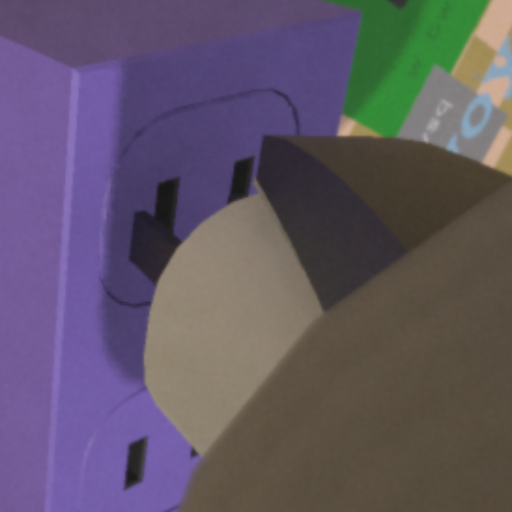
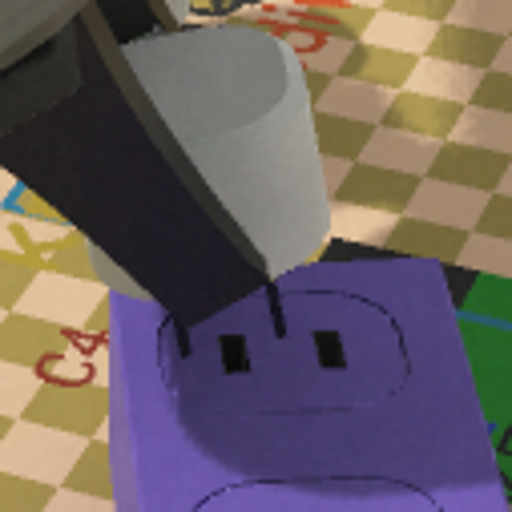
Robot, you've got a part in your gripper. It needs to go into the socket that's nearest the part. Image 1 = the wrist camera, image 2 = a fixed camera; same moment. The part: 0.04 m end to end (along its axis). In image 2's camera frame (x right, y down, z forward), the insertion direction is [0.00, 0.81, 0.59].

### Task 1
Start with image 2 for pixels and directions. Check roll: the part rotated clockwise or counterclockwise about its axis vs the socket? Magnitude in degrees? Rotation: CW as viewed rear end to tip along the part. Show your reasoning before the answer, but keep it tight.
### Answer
Across its tip, its midline runs from (179, 345) to (284, 323)
Matched to the socket, that would run from (179, 345) to (284, 323)
So it's rolled about 0°
Answer: 0°
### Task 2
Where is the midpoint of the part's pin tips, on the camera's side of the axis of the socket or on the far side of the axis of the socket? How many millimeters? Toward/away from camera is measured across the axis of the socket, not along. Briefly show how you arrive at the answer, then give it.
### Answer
Image 2: tip at (232, 334), socket at (282, 351)
Image 1: tip at (182, 225), socket at (203, 199)
Let g be the gap along the axis, d the offset away from image 2's camera, and s the offset to the right in image 2
s ≈ -6.7 mm
In image 2 it looks 2.0 mm out along the axis: 0.79 g + 0.61 d + 0.01 s = 2.0
In image 1 it looks 3.8 mm across the axis (down is positive): -0.91 d - 0.41 s = 3.8
Solving: g = 3.5 mm, d = -1.2 mm
Answer: Camera's side, 1.2 mm
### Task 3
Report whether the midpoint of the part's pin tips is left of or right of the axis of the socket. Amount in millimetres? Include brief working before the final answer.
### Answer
Tip at (232, 334), socket at (282, 351)
Gap along the axis ≈ 3.5 mm
Pushed straight in, it lands at (231, 355)
Its miss has a component of 50.4 px left
Scale that way ≈ 7.55 px/mm
Offset = 50.4 / 7.55 = 6.7 mm
Answer: Left, 6.7 mm
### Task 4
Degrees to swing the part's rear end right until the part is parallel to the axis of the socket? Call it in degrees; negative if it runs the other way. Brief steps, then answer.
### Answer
Tip at (232, 334)
30 mm back along its center line: (191, 153)
If it were straight, that would be at (236, 144)
The difference has a component of 44.6 px left
At about 7.94 px/mm, that's 44.6 / 7.94 = 5.6 mm
Its rear end leans asin(5.6 / 30) = 11° that way, so its tip points right
Answer: 11
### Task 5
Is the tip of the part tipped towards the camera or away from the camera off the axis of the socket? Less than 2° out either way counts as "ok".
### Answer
Away
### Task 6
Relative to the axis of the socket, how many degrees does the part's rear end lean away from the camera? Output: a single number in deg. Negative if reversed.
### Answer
-3
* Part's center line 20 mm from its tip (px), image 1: (287, 312)
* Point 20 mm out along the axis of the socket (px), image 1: (333, 266)
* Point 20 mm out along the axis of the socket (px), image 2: (286, 228)
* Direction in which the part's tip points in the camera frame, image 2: [0.19, 0.77, 0.60]
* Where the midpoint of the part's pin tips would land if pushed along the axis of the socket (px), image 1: (162, 213)
